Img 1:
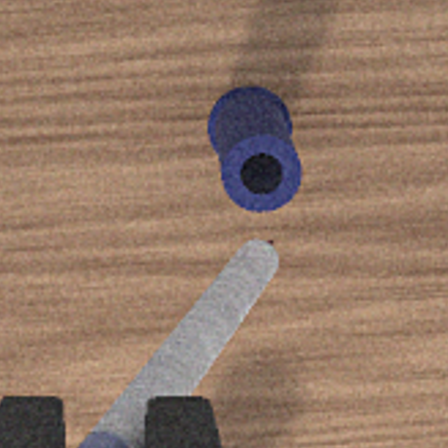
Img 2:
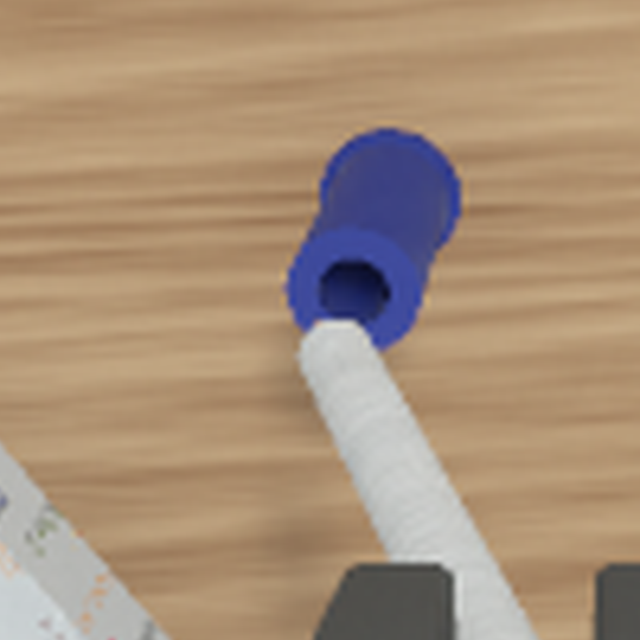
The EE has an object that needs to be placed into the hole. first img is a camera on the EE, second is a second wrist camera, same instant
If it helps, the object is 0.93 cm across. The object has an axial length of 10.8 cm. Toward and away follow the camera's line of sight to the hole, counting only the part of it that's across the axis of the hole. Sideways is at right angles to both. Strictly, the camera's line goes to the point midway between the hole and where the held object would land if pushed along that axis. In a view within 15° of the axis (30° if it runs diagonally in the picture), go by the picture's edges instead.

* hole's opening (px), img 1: [261, 174]
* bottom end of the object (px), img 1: [271, 241]
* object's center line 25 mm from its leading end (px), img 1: [241, 282]
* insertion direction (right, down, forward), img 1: [0.00, -0.36, 0.93]
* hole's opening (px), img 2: [353, 292]
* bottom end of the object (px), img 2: [319, 321]
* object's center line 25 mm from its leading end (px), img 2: [355, 393]
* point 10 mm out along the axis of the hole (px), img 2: [344, 316]
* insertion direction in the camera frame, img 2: [0.00, -0.37, 0.93]
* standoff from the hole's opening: 2.93 cm
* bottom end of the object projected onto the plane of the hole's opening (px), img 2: [350, 248]
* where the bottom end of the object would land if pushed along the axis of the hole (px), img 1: [261, 200]
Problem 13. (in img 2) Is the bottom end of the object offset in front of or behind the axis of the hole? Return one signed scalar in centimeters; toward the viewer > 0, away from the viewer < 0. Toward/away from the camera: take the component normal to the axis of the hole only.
+0.63
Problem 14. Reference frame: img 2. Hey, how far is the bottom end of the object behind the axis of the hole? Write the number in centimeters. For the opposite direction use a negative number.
-0.63
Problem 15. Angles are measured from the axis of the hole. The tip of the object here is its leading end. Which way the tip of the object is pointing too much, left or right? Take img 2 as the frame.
It points too much to the left.
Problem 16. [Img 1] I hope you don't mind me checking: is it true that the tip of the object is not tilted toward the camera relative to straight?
Yes
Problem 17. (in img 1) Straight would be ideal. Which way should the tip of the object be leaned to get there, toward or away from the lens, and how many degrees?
Toward the lens, 5°
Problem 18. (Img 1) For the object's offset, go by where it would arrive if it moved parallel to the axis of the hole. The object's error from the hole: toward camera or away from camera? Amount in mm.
Away from camera, 6.7 mm.
